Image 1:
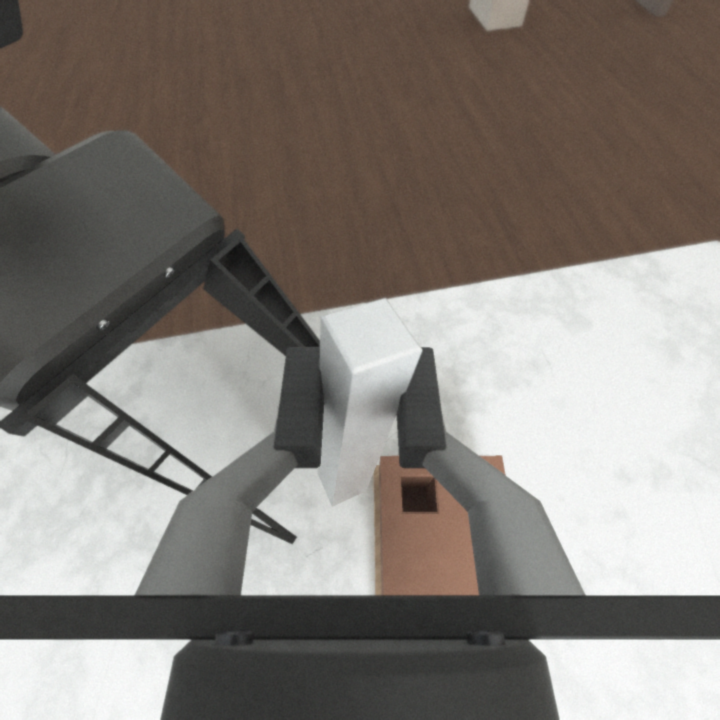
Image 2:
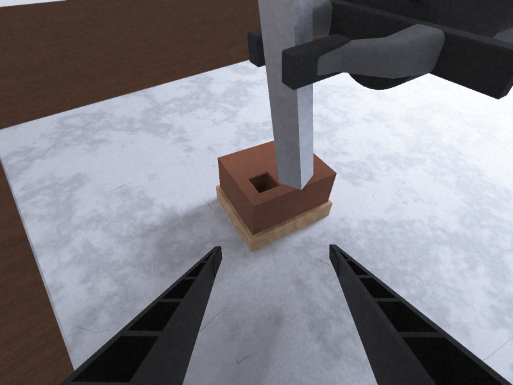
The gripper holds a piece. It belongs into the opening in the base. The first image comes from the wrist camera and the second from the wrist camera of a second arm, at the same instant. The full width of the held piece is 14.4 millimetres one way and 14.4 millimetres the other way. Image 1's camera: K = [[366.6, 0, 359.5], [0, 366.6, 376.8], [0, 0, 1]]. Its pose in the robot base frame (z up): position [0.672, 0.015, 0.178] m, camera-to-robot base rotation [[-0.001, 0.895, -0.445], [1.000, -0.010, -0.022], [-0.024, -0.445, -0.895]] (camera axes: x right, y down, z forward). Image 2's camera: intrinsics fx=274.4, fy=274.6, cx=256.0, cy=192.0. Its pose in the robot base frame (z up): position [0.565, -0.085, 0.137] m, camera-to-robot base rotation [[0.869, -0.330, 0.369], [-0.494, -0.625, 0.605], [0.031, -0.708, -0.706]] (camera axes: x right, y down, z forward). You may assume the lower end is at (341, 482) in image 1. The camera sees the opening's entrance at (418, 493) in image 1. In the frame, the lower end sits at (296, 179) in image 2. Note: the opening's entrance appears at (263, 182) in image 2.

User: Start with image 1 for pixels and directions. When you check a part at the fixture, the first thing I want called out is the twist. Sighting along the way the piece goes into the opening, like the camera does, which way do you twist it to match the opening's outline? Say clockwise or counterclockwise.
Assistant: clockwise

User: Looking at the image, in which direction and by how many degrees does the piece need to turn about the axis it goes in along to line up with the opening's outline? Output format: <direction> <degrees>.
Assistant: clockwise 26

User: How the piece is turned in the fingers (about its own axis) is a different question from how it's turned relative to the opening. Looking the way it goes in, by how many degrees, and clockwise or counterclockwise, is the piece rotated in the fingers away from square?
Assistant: It's rotated 26° counterclockwise away from square.

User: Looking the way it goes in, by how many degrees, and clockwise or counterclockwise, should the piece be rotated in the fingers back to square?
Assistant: It should be rotated 26° clockwise back to square.

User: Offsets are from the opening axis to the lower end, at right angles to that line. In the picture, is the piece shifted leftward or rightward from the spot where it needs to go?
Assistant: It's shifted leftward.

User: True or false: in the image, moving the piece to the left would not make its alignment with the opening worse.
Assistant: False

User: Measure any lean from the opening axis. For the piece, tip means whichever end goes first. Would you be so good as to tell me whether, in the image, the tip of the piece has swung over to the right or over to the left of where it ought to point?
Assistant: It has swung 7° over to the left.

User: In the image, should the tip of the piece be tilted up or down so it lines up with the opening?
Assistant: up

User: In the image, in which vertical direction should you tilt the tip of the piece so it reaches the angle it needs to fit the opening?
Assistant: Up
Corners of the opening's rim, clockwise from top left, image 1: (400, 476), (434, 476), (437, 511), (402, 512)
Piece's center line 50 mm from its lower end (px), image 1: (352, 426)
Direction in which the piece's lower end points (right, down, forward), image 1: [-0.10, 0.55, 0.83]
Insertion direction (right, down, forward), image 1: [0.02, 0.45, 0.90]
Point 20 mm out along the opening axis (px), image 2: (264, 160)
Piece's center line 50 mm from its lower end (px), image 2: (291, 95)
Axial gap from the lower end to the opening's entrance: 29.5 mm
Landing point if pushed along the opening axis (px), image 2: (290, 213)
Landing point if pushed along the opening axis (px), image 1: (345, 494)
